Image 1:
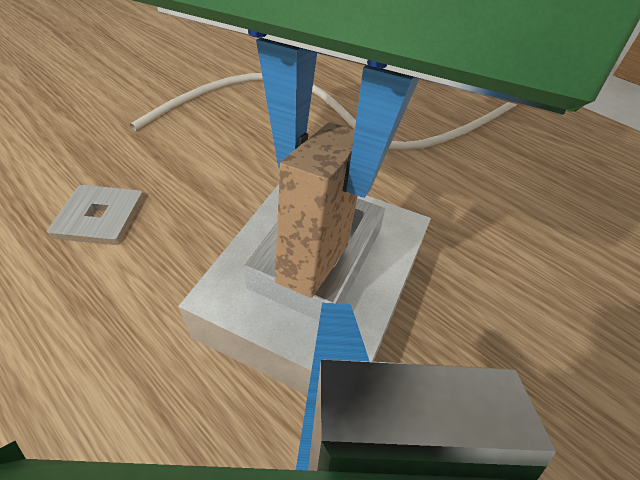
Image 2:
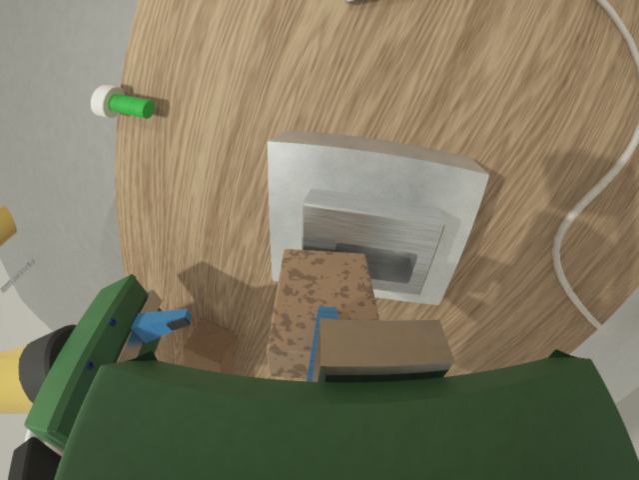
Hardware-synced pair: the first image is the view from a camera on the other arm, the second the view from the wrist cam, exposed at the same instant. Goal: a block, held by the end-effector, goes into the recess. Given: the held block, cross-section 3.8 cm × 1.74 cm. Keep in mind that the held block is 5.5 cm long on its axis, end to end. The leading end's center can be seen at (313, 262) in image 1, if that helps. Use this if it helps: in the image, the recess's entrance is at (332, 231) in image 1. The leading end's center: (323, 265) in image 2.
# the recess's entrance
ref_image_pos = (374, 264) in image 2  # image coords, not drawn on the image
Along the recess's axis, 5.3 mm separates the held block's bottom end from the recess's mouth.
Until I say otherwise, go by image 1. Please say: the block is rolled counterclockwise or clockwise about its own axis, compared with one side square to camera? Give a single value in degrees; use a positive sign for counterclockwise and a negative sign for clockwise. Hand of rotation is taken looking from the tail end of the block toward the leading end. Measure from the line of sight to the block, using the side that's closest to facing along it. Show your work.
Across its leading end, its midline runs from (295, 255) to (331, 269)
Square to the camera, that would run from (293, 259) to (333, 264)
So it's rolled about 21° clockwise
Final answer: -21
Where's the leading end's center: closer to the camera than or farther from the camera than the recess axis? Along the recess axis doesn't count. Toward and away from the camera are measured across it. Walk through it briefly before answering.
Image 1: leading end at (313, 262), recess at (332, 231)
Image 2: leading end at (323, 265), recess at (374, 264)
Let g be the gap along the axis, d the offset away from image 1's camera, and s the offset to the right in image 1
s ≈ -7.4 mm
In image 1 it looks -13.9 mm out along the axis: 0.66 g + 0.75 d + 0.02 s = -13.9
In image 2 it looks -24.1 mm across the axis (right is positive): 0.98 d + 0.21 s = -24.1
Solving: g = 5.3 mm, d = -23.0 mm
Final answer: Closer
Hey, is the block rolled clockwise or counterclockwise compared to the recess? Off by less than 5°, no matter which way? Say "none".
none
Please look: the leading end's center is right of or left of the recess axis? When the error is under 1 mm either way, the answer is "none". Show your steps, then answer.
Leading end at (313, 262), recess at (332, 231)
Gap along the axis ≈ 5.3 mm
Pushed straight in, it lands at (313, 269)
Its miss has a component of 16.2 px left
Scale that way ≈ 2.18 px/mm
Offset = 16.2 / 2.18 = 7.4 mm
Final answer: Left
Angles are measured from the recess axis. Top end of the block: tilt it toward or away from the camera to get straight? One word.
toward
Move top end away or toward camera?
toward
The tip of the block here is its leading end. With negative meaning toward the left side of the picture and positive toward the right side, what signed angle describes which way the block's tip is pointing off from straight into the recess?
-3°
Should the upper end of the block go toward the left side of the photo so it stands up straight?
Yes
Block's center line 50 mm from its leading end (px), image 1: (326, 159)
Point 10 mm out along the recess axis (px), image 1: (333, 217)
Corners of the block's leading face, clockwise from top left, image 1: (314, 231), (348, 244), (311, 299), (273, 282)
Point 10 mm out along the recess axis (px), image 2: (374, 277)
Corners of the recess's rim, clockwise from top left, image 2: (336, 242), (418, 254), (408, 283), (332, 272)
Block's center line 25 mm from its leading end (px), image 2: (324, 304)
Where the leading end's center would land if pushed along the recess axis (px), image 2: (325, 259)
